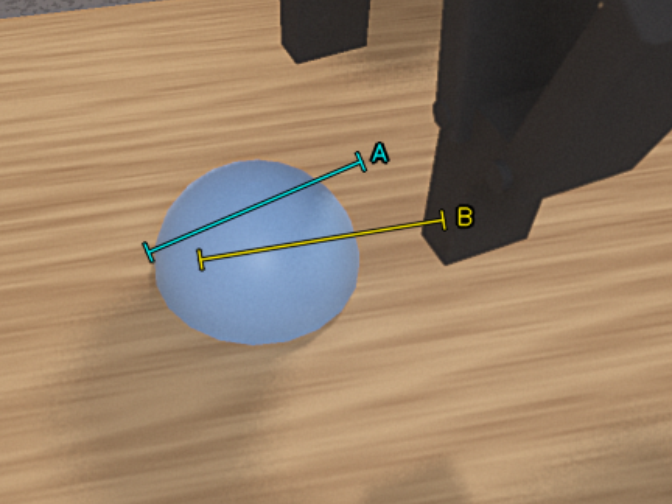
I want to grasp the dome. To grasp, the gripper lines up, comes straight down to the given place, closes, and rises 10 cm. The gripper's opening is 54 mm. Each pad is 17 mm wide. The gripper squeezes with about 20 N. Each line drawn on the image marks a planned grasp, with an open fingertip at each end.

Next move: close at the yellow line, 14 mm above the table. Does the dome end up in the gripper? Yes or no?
No
